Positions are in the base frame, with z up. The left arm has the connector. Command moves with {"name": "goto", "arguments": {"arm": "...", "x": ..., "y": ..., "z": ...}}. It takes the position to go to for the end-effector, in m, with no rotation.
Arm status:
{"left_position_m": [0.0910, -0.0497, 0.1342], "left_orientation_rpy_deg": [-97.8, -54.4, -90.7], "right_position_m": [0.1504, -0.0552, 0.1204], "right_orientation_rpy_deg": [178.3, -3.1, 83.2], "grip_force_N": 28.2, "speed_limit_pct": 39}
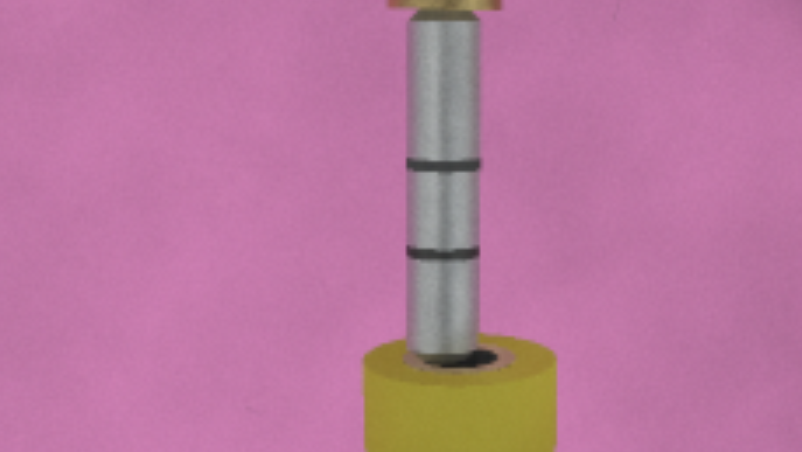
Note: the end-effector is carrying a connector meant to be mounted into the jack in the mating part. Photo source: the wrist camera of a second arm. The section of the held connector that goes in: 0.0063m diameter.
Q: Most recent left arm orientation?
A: [-97.8, -54.4, -90.7]

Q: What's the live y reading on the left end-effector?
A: -0.0497 m
